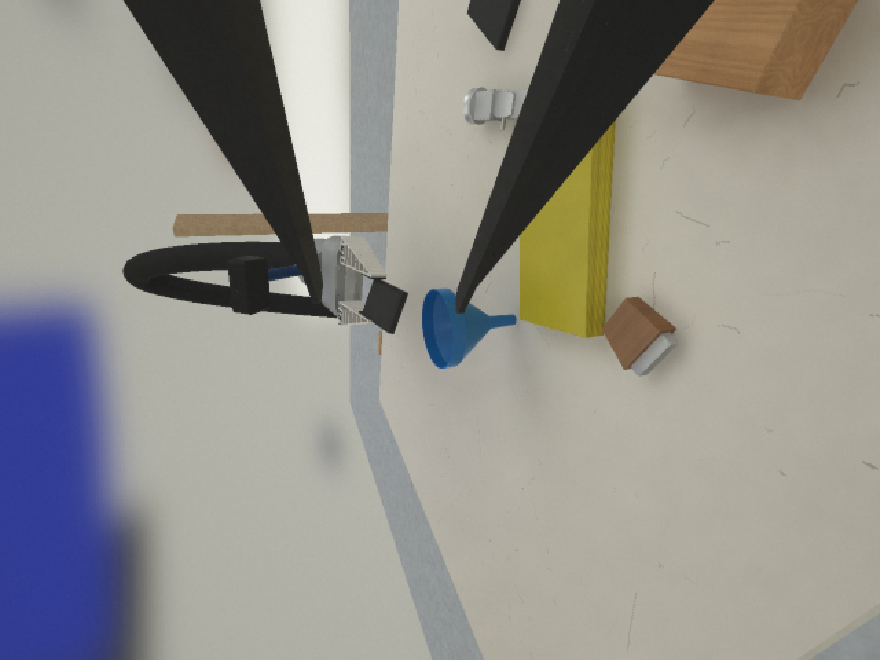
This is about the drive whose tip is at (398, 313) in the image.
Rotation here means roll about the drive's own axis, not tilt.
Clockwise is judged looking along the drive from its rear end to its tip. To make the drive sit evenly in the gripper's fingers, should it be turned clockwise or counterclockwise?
clockwise
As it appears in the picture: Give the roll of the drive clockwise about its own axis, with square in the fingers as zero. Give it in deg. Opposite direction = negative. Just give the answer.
+16.9
